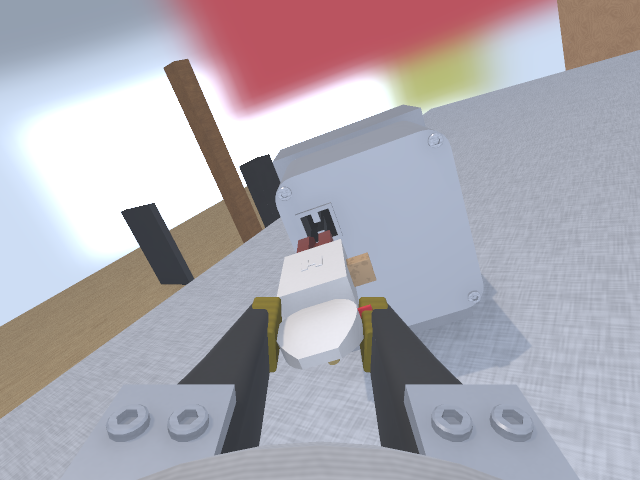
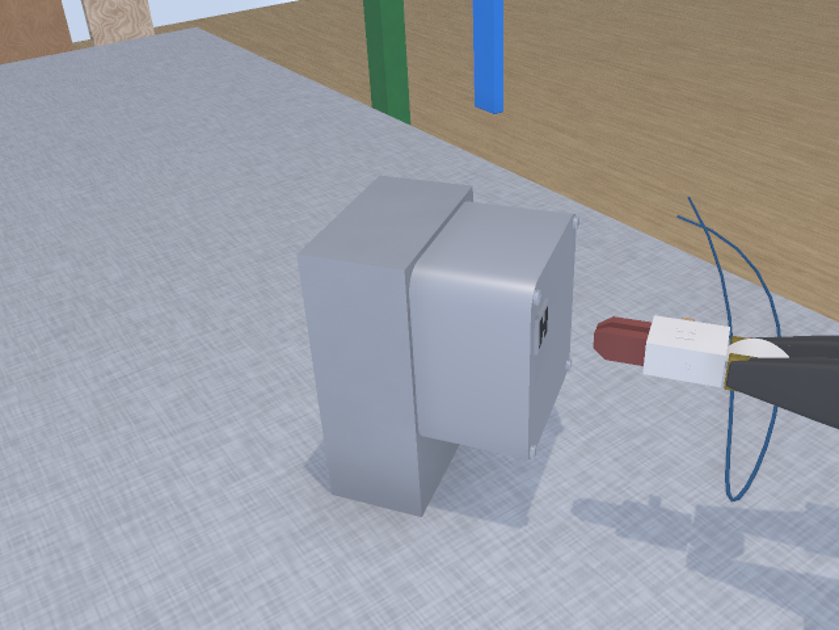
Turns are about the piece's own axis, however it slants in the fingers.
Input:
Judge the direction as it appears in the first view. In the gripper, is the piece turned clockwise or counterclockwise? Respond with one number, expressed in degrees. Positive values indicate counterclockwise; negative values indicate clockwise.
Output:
19
